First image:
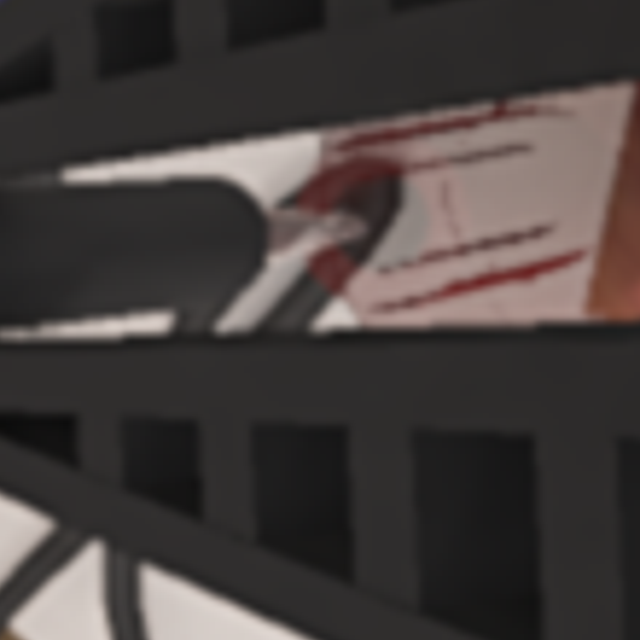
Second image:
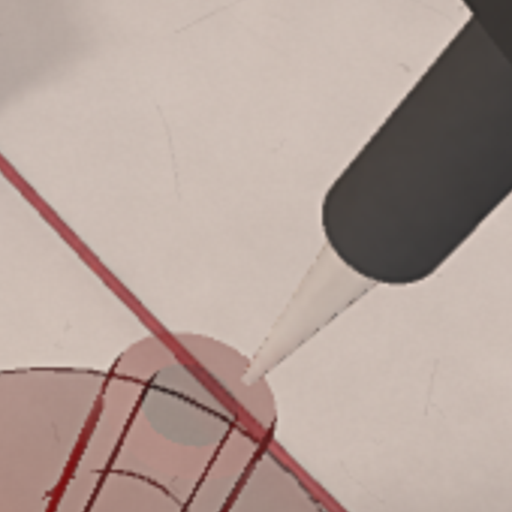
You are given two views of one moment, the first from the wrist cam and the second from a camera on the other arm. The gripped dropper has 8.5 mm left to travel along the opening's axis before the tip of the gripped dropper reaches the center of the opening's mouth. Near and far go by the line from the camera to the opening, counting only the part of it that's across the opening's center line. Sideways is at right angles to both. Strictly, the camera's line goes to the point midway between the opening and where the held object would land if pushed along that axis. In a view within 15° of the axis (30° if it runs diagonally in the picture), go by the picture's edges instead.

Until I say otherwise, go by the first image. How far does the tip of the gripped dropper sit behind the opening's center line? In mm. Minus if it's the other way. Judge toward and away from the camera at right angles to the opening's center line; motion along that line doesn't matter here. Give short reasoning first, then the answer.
The first image: tip at [357, 227], opening at [379, 222]
The second image: tip at [248, 378], opening at [189, 404]
Let g be the gap along the axis, d the offset away from the first image's camera, and s the offset downward in the first image
s ≈ 0.0 mm
In the first image it looks 1.4 mm out along the axis: 0.52 g + 0.86 d = 1.4
In the second image it looks 2.8 mm across the axis (right is positive): -0.82 d - 0.57 s = 2.8
Solving: g = 8.3 mm, d = -3.4 mm
Answer: -3.4
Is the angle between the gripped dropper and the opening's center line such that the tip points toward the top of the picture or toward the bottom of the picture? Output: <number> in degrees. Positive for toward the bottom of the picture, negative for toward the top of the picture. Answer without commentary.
+3
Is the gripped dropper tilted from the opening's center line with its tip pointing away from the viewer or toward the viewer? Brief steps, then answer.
Tip at [357, 227]
30 mm back along its center line: [130, 248]
If it were straight, that would be at [82, 284]
The difference has a component of 51.3 px toward the viewer
At about 13.6 px/mm, that's 51.3 / 13.6 = 3.8 mm
Its tail end leans asin(3.8 / 30) = 7° that way, so its tip points away from the viewer
Answer: away
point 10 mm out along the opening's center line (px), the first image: [299, 238]
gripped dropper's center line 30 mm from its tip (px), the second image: [456, 146]
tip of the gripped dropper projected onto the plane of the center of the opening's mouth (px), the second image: [213, 440]
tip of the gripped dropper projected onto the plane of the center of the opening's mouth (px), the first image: [424, 213]
